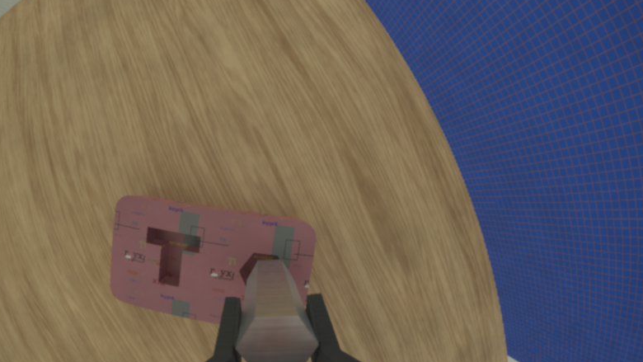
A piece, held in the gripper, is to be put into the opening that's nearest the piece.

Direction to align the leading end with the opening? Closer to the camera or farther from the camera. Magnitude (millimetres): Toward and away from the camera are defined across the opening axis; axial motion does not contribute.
closer, 1.0 mm
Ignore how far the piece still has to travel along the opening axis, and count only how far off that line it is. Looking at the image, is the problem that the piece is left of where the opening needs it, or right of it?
It's right of it.
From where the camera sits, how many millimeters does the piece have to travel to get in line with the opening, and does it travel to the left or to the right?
4.2 mm, to the left
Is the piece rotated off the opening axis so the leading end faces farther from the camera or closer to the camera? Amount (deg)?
0°
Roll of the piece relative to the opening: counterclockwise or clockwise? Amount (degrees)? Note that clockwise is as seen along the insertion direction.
counterclockwise, 9°
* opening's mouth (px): [262, 274]
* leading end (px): [270, 278]
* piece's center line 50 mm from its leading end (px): [273, 310]
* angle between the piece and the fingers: 26°
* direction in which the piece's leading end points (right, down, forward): [-0.01, 0.12, 0.99]
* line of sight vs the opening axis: 16°
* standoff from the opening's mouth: 8.1 mm
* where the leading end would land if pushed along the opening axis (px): [269, 275]
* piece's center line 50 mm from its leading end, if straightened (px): [273, 310]
